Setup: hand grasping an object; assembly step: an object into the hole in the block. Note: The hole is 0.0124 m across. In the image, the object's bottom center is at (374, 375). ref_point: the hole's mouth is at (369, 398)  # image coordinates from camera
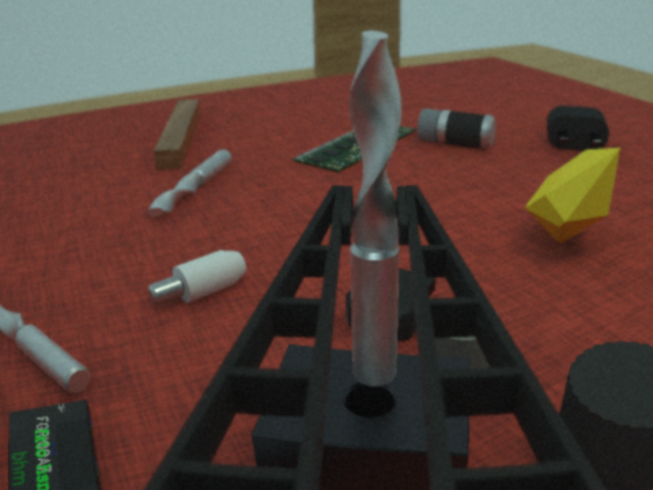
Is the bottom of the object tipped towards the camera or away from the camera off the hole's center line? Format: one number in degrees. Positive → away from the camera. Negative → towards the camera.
-1

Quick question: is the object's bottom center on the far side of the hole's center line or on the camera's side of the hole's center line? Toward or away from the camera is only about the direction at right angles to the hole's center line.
Far side

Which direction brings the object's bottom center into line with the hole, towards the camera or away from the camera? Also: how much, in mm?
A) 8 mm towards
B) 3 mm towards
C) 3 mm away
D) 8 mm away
B

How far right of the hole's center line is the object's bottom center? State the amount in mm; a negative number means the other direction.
1

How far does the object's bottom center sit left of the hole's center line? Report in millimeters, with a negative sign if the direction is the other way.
-1
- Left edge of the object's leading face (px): (357, 375)
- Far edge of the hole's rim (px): (369, 383)
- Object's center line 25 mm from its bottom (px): (374, 292)
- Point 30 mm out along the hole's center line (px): (369, 302)
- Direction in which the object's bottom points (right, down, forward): [0.00, 0.95, 0.30]
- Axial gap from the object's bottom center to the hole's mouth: 6 mm
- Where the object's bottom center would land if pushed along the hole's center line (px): (374, 391)
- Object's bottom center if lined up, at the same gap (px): (369, 382)
